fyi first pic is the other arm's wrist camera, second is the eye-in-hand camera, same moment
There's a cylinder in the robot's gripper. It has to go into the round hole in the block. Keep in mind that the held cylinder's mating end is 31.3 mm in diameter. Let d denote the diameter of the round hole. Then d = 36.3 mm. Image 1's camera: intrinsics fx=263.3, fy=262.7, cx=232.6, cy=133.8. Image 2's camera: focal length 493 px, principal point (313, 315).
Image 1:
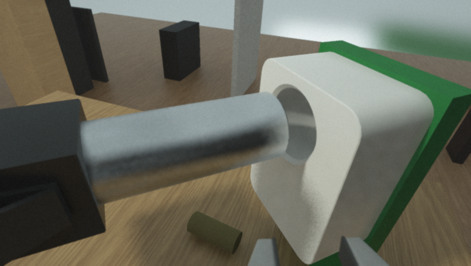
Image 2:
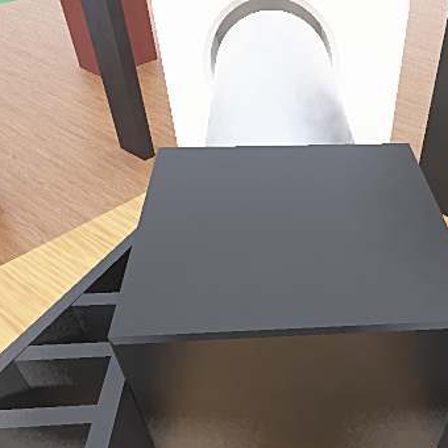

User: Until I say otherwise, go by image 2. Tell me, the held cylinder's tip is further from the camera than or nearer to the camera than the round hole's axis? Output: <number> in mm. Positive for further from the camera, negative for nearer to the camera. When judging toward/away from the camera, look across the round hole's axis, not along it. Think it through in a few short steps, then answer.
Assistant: Image 2: leading end at (273, 72), round hole at (272, 69)
Image 1: leading end at (272, 124), round hole at (288, 125)
Let g be the gap along the axis, d the offset away from image 2's camera, and s the offset to the right in image 2
s ≈ 0.2 mm
In image 2 it looks 0.8 mm out along the axis: 0.33 g + 0.94 d = 0.8
In image 1 it looks 7.3 mm out along the axis: 0.84 g + 0.31 d - 0.44 s = 7.3
Solving: g = 9.7 mm, d = -2.6 mm
Answer: -2.6
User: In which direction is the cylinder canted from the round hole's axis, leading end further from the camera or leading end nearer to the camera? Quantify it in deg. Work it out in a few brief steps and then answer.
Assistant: Leading end at (273, 72)
50 mm back along its center line: (280, 163)
If it were straight, that would be at (280, 163)
The difference has a component of 0.0 px nearer to the camera
At about 4.4 px/mm, that's 0.0 / 4.4 = 0.0 mm
Its rear end leans asin(0.0 / 50) = 0° that way
Answer: 0 degrees
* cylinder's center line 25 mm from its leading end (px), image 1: (223, 134)
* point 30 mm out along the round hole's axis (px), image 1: (233, 137)
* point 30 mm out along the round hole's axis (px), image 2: (275, 113)
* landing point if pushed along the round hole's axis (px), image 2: (272, 59)
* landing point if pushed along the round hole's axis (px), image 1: (289, 120)
